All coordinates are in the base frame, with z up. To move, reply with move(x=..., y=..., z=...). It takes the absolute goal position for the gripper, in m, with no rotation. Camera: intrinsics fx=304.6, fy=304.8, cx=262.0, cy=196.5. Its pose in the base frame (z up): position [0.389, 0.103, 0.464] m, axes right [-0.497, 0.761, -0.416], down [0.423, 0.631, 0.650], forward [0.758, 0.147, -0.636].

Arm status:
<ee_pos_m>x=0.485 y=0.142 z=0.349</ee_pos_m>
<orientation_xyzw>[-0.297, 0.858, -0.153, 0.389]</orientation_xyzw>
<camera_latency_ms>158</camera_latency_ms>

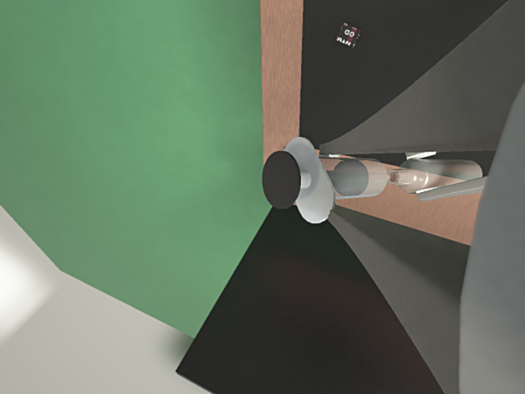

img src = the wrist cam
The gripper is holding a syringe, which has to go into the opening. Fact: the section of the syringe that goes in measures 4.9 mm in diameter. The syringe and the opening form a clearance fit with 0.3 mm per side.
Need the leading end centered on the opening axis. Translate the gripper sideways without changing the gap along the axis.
move(x=0.485, y=0.142, z=0.349)

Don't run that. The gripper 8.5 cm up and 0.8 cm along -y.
move(x=0.485, y=0.134, z=0.434)
